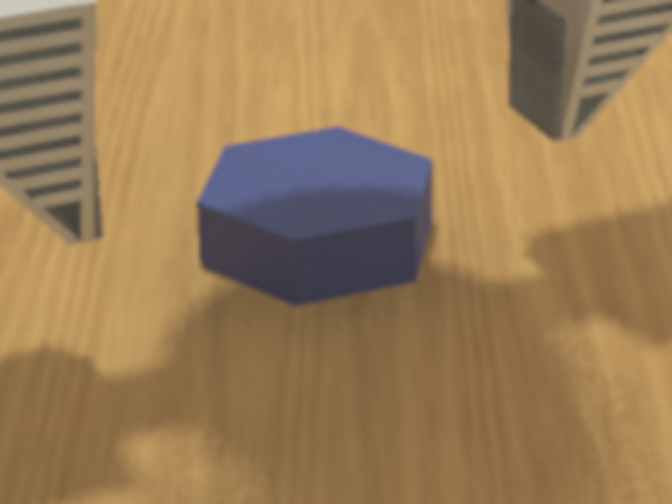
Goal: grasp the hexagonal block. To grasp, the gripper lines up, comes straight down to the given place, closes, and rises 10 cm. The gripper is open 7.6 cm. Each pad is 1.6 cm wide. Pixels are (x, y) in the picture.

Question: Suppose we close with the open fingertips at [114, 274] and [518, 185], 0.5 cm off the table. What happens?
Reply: It's held firmly, and lifts cleanly.
